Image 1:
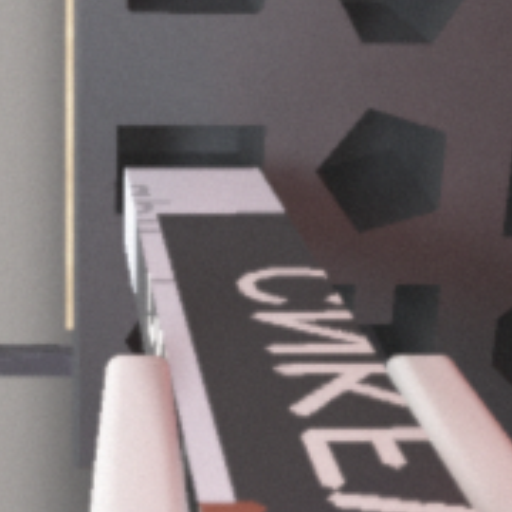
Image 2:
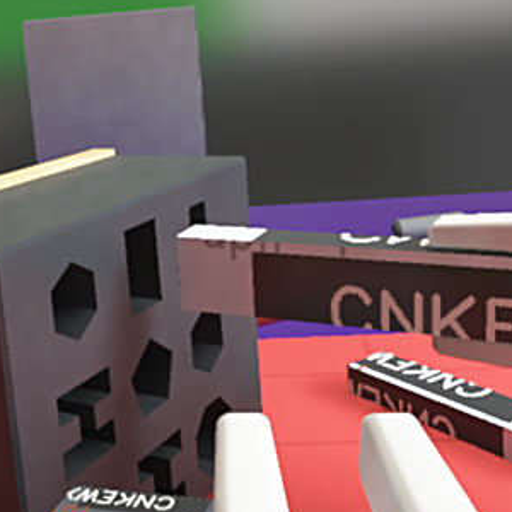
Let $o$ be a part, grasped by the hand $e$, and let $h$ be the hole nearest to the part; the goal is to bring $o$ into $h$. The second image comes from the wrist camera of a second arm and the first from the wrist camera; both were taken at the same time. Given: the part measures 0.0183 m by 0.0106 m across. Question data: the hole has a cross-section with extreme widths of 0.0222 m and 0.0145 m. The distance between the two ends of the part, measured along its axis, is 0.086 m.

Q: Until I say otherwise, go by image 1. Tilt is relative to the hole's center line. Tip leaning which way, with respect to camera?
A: Away from the camera.

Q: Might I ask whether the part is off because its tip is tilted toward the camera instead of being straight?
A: No

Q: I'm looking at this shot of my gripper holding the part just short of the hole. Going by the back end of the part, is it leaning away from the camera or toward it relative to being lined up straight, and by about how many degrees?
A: Toward the camera, 4°

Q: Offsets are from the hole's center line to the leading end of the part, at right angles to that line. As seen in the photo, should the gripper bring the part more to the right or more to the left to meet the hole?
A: It should bring it more to the right.

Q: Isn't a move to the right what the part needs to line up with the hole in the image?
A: Yes

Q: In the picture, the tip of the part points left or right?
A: left

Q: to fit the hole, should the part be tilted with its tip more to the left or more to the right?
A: right

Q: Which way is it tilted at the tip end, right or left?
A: left
